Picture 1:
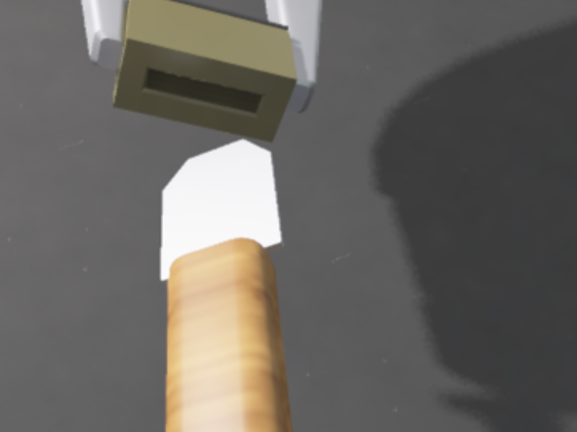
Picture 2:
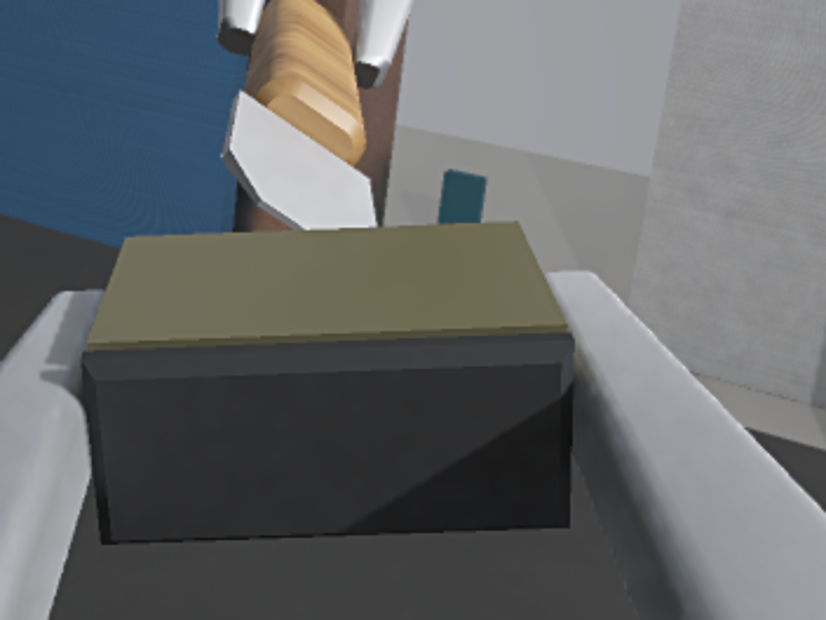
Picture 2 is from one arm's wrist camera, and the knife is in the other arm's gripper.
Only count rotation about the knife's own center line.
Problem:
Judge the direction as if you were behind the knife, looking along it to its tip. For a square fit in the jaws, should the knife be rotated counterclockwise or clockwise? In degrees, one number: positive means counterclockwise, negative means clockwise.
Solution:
-20

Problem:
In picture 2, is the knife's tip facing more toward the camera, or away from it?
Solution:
Toward

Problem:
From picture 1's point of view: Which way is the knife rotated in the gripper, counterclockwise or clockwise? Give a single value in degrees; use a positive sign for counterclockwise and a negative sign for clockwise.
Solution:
20
